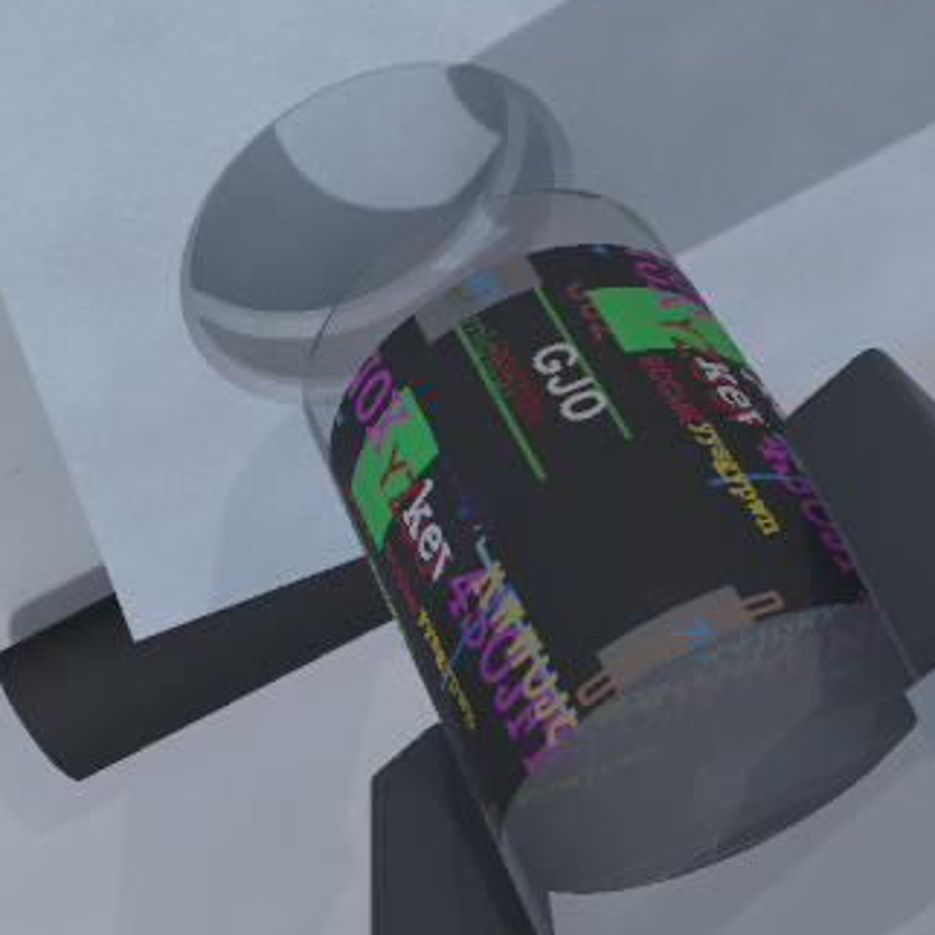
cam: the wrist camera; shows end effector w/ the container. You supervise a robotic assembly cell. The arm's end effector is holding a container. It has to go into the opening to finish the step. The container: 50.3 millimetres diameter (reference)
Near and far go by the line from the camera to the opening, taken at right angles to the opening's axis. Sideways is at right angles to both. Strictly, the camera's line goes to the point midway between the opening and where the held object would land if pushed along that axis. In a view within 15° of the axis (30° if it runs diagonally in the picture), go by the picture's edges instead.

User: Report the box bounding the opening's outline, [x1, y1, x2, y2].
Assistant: [195, 76, 559, 396]

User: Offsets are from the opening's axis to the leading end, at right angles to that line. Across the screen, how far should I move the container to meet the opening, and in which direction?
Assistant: 5 mm to the left

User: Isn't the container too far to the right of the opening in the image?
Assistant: Yes

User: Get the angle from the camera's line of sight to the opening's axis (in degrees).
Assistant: 44.6

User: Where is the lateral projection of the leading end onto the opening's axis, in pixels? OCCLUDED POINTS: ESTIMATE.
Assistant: (437, 338)

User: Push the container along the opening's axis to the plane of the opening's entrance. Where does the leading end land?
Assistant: (427, 250)

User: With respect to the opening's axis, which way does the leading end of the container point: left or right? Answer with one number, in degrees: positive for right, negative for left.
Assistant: +2.0

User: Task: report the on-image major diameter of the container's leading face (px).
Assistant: 363

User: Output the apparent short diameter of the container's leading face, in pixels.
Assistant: 233

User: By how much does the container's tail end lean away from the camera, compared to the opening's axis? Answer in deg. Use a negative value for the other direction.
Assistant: +0.5

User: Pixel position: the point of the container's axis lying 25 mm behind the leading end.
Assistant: (563, 478)

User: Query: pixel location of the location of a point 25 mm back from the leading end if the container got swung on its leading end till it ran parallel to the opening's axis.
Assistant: (569, 473)

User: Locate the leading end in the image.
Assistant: (483, 339)

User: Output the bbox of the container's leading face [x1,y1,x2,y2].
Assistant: [312, 192, 647, 465]

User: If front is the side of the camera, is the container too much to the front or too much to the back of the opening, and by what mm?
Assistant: Too much to the back, 5 mm.

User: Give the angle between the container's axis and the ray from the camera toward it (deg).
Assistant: 49.6

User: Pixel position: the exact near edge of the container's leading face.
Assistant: (417, 230)

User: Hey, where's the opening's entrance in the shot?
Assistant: (382, 248)

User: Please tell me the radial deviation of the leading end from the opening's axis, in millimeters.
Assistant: 7
